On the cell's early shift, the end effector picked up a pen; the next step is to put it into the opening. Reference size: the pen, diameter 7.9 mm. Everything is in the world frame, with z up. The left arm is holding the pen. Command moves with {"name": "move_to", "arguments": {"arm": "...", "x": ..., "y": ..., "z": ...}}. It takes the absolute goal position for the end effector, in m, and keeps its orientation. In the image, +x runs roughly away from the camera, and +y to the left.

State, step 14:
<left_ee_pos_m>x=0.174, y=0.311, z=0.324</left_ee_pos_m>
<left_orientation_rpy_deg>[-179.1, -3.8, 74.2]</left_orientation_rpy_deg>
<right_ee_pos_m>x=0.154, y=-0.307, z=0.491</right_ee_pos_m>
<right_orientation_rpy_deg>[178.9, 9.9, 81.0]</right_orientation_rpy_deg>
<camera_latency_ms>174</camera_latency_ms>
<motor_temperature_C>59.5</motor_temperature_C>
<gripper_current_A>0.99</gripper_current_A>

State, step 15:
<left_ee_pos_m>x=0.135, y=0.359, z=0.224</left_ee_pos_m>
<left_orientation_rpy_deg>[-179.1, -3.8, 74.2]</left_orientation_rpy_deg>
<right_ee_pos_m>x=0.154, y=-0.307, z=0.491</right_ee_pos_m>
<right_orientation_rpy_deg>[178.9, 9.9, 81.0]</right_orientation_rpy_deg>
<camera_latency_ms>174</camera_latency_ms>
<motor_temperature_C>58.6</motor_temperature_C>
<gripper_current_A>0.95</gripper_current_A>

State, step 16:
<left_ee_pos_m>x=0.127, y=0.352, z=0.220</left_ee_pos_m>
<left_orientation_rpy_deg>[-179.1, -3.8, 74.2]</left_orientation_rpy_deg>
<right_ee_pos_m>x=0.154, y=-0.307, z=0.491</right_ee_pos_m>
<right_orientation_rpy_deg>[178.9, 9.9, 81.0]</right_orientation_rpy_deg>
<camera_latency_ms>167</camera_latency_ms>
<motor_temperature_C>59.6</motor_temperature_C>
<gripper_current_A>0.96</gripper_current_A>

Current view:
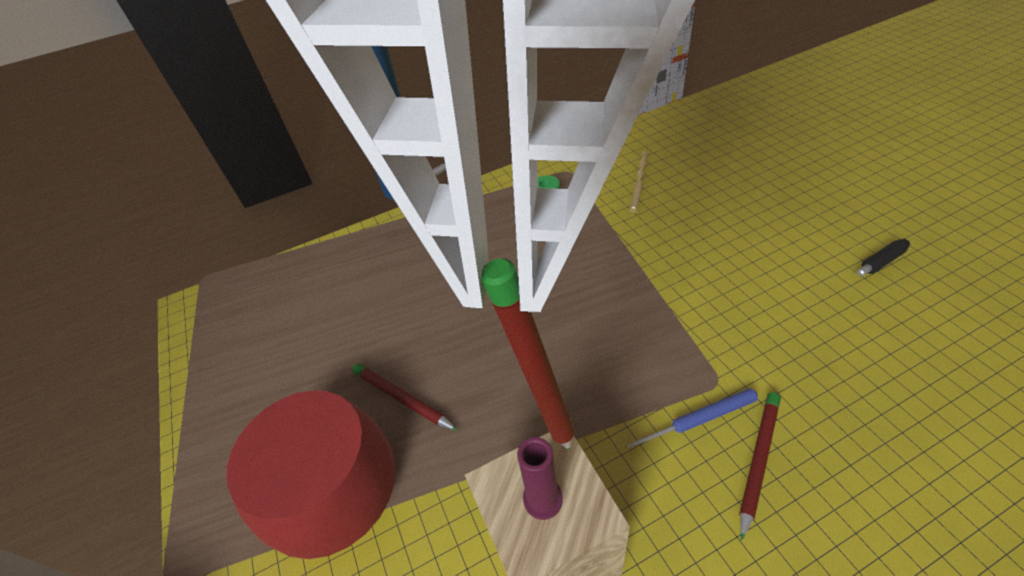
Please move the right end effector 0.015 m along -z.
{"name": "move_to", "arguments": {"arm": "right", "x": 0.154, "y": -0.307, "z": 0.476}}
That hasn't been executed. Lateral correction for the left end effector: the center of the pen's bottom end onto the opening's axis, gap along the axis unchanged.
{"name": "move_to", "arguments": {"arm": "left", "x": 0.134, "y": 0.364, "z": 0.220}}
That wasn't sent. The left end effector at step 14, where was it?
x=0.174, y=0.311, z=0.324
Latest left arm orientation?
[-179.1, -3.8, 74.2]
